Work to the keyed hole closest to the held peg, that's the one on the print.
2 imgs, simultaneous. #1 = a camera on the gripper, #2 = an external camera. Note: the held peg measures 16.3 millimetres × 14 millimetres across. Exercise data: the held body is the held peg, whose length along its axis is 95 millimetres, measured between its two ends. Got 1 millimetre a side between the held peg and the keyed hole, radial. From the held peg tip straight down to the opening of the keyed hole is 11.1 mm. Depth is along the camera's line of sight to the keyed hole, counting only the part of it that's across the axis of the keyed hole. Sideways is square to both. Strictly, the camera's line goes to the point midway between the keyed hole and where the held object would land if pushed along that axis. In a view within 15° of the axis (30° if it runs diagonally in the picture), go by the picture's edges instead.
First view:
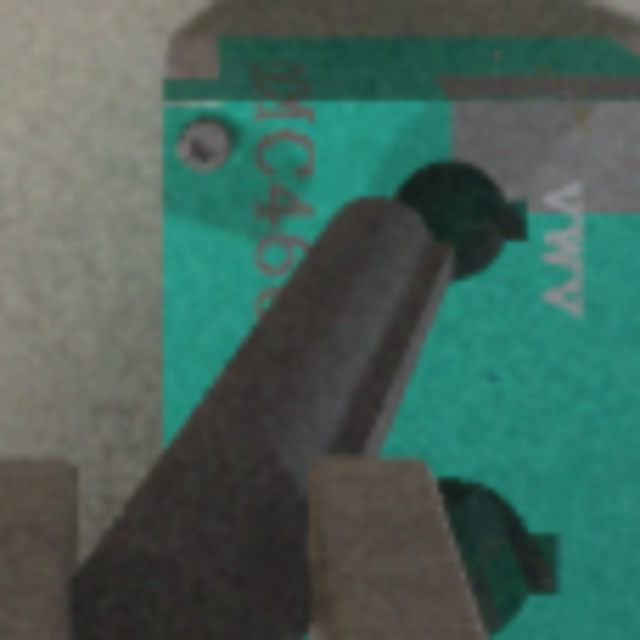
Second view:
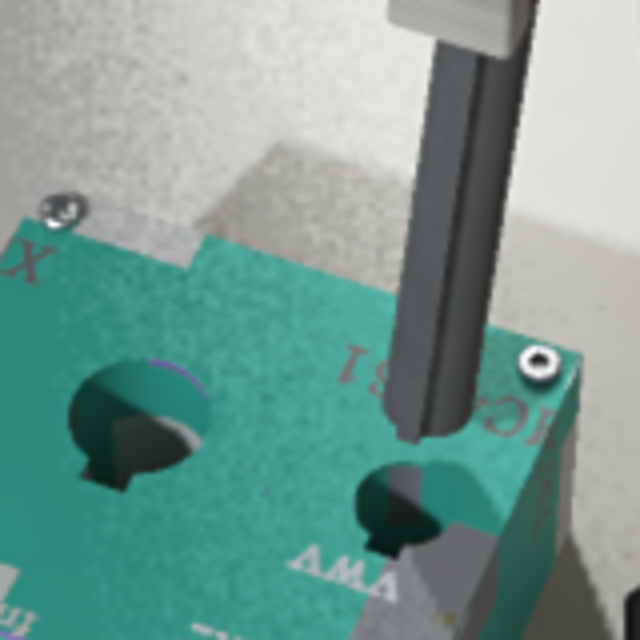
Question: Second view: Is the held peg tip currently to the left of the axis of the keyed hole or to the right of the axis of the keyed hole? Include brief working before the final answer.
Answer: Tip at (427, 408), keyed hole at (405, 503)
Gap along the axis ≈ 11.1 mm
Pushed straight in, it lands at (426, 450)
Its miss has a component of 19.8 px to the right
Scale that way ≈ 6.48 px/mm
Offset = 19.8 / 6.48 = 3.1 mm
Final answer: Right
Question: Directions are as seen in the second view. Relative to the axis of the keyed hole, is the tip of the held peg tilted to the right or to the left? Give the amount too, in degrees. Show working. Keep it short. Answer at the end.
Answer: Tip at (427, 408)
50 mm back along its center line: (467, 145)
If it were straight, that would be at (432, 203)
The difference has a component of 34.0 px to the right
At about 6.87 px/mm, that's 34.0 / 6.87 = 4.9 mm
Its rear end leans asin(4.9 / 50) = 6° that way, so its tip points to the left
Final answer: Left, 6 deg
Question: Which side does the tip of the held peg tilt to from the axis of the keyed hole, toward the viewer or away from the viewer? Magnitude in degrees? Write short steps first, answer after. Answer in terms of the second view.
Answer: If it were straight, the held peg would be seen about 36° from end-on
It's seen about 51° from end-on
Its rear end leans 51 - 36 = 15° away from the viewer, so its tip points toward the viewer
Final answer: Toward, 15 deg
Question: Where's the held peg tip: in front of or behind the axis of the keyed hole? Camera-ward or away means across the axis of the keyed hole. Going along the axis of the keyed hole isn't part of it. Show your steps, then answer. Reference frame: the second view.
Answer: The second view: tip at (427, 408), keyed hole at (405, 503)
The first view: tip at (377, 252), keyed hole at (449, 221)
Let g be the gap along the axis, d the offset away from the second view's camera, and s the offset to the right in the second view
s ≈ 3.1 mm
In the second view it looks 14.6 mm out along the axis: 0.57 g + 0.82 d = 14.6
In the first view it looks -9.6 mm across the axis (right is positive): -0.99 d + 0.14 s = -9.6
Solving: g = 11.0 mm, d = 10.1 mm
Final answer: Behind
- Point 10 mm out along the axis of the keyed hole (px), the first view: (461, 244)
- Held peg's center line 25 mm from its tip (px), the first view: (339, 318)
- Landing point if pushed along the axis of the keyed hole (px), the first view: (368, 226)
